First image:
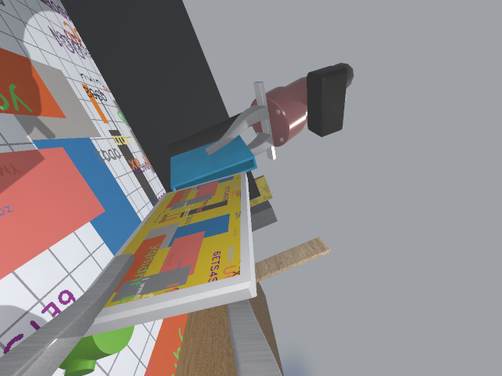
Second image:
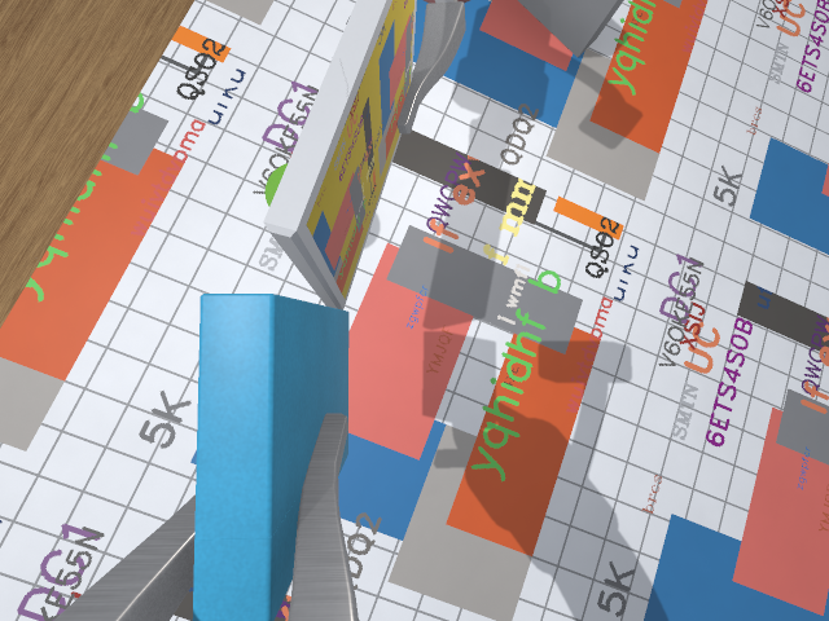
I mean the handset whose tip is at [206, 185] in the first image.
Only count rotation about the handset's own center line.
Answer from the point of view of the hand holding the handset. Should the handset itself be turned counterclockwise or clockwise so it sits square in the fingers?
Clockwise
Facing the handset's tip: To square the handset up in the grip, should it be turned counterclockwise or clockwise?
Counterclockwise
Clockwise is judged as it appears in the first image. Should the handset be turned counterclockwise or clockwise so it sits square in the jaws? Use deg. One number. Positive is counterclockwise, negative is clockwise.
-15
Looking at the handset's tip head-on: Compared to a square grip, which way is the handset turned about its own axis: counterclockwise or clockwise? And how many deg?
15 degrees clockwise
